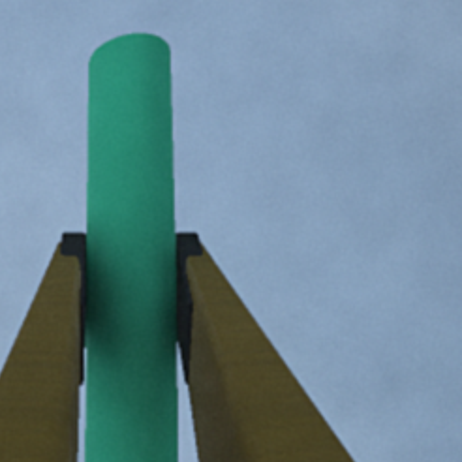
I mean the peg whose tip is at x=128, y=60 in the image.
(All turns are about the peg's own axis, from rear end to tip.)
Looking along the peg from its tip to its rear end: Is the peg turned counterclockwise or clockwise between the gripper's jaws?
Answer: counterclockwise
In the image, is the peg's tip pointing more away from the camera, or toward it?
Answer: away
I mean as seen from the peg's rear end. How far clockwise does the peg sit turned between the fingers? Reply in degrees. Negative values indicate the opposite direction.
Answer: 13
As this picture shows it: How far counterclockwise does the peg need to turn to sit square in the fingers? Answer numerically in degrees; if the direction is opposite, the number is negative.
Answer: 13
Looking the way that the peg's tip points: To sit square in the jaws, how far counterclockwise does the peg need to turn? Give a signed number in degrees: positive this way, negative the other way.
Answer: 13
